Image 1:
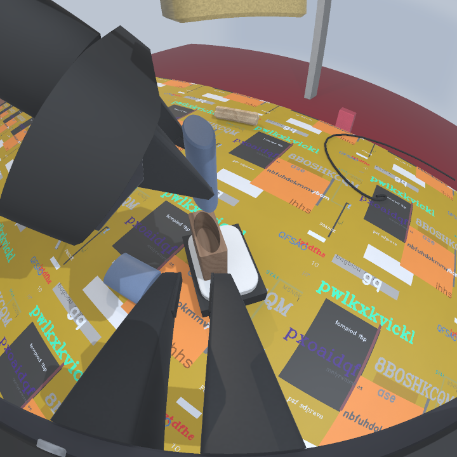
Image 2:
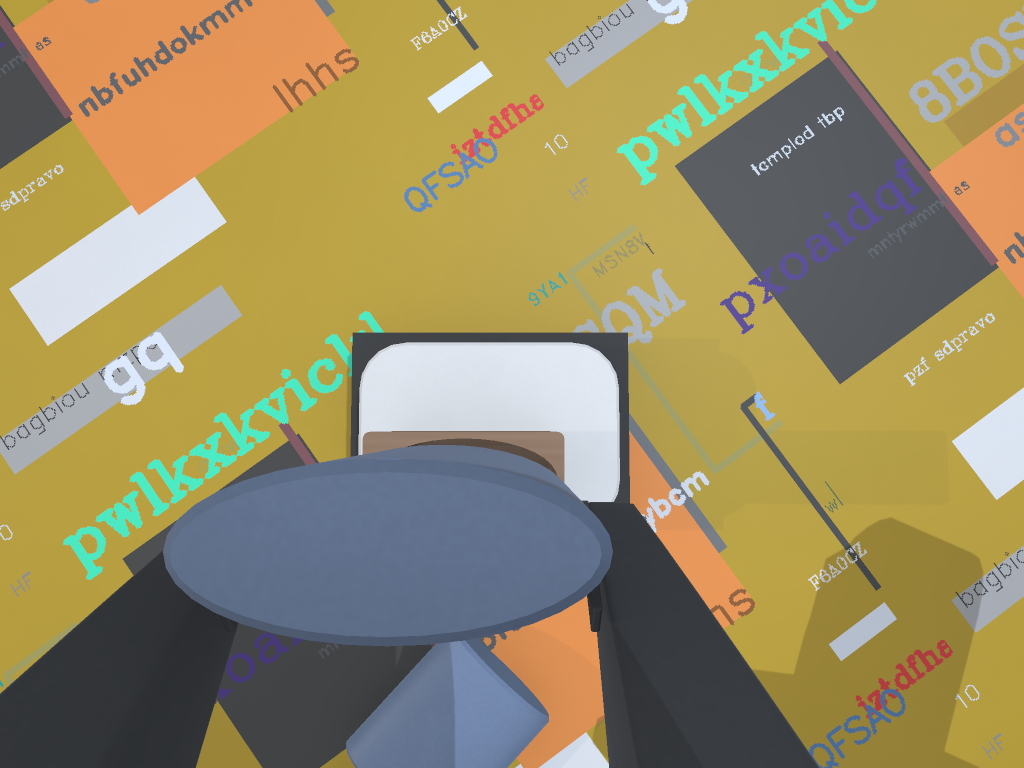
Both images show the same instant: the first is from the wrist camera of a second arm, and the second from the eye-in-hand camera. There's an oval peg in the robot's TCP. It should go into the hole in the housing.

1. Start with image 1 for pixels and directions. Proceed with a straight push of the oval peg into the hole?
Yes. It's lined up and straight, so push it straight in.
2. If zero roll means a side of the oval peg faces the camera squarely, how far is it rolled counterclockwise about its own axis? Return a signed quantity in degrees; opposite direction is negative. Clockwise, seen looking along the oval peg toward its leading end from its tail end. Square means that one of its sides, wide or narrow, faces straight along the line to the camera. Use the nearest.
9.3
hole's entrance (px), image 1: (206, 230)
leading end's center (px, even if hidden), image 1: (203, 192)
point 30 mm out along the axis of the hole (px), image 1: (203, 202)
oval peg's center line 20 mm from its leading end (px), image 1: (201, 167)
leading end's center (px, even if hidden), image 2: (442, 496)
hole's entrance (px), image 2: (463, 479)
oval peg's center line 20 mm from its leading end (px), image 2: (425, 513)
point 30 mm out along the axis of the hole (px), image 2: (449, 494)
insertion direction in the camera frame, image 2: [0.00, 0.07, 1.00]
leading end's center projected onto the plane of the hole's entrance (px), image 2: (461, 477)
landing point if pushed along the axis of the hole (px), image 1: (207, 230)
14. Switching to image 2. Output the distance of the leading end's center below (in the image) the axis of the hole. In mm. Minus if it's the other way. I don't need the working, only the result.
-1
